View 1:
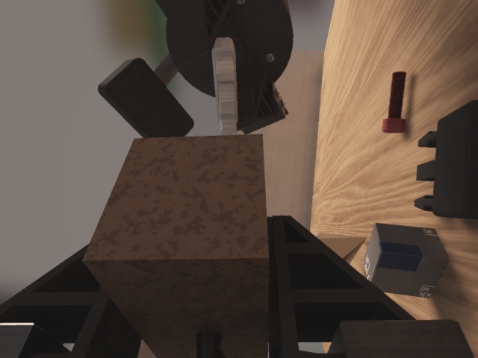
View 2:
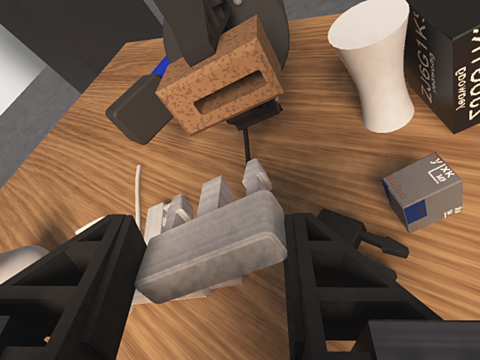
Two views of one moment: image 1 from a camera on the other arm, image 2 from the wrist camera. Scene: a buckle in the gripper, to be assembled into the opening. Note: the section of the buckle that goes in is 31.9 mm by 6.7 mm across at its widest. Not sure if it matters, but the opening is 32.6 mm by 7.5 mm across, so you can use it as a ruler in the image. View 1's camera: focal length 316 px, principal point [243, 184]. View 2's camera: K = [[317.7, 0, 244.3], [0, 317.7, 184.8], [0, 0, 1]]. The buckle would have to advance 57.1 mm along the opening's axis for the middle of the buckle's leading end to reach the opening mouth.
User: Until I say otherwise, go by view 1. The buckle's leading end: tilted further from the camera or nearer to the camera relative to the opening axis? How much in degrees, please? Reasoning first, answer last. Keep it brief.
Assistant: Leading end at [227, 107]
30 mm back along its center line: [224, 77]
If it were straight, that would be at [230, 73]
The difference has a component of 4.9 px further from the camera
At about 2.01 px/mm, that's 4.9 / 2.01 = 2.4 mm
Its rear end leans asin(2.4 / 30) = 5° that way, so its leading end points nearer to the camera
=> nearer, 5 deg
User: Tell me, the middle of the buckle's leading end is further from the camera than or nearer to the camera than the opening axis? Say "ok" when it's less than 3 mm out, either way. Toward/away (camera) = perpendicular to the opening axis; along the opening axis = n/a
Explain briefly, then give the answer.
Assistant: View 1: leading end at [227, 107], opening at [219, 217]
View 2: leading end at [218, 186], opening at [228, 93]
Let g be the gap along the axis, d the offset away from view 1's camera, and s the offset to the right in view 1
s ≈ -0.4 mm
In view 1 it looks 44.0 mm out along the axis: 0.78 g - 0.63 d = 44.0
In view 2 it looks 0.3 mm across the axis (right is positive): 0.69 d + 0.72 s = 0.3
Solving: g = 57.1 mm, d = 0.9 mm
=> ok
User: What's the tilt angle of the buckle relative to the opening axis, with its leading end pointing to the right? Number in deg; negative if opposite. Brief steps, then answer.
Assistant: Leading end at [227, 107]
30 mm back along its center line: [224, 77]
If it were straight, that would be at [230, 73]
The difference has a component of 5.9 px to the left
At about 2.14 px/mm, that's 5.9 / 2.14 = 2.8 mm
Its rear end leans asin(2.8 / 30) = 5° that way, so its leading end points to the right
=> 5
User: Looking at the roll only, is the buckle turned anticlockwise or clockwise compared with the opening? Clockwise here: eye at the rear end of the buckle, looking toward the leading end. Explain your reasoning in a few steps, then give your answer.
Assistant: Across its leading end, its midline runs from [219, 108] to [236, 107]
Matched to the opening, that would run from [219, 108] to [236, 106]
So it's rolled about 2° anticlockwise
=> anticlockwise
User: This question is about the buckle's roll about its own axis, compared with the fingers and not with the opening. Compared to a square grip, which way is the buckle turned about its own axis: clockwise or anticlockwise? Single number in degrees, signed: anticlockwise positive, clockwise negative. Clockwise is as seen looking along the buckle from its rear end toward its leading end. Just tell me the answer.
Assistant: 28
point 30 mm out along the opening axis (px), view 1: [225, 148]
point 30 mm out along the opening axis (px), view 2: [223, 135]
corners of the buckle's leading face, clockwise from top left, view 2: [172, 197], [256, 157], [267, 175], [185, 211]
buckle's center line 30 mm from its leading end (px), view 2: [207, 270]
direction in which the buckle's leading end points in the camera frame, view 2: [0.02, -0.60, 0.80]
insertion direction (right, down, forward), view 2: [0.02, -0.70, 0.72]
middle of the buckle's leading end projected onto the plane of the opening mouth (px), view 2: [229, 92]
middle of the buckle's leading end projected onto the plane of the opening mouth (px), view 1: [217, 219]
